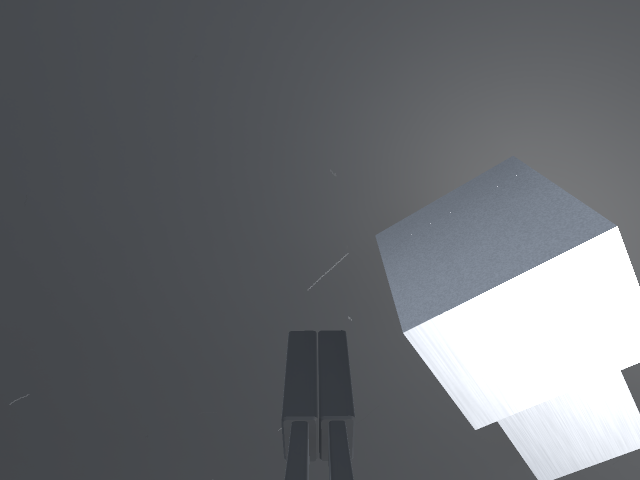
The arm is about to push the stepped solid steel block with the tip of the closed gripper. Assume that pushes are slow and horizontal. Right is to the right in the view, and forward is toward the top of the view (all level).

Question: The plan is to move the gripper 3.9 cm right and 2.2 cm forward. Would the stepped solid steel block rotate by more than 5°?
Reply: Yes
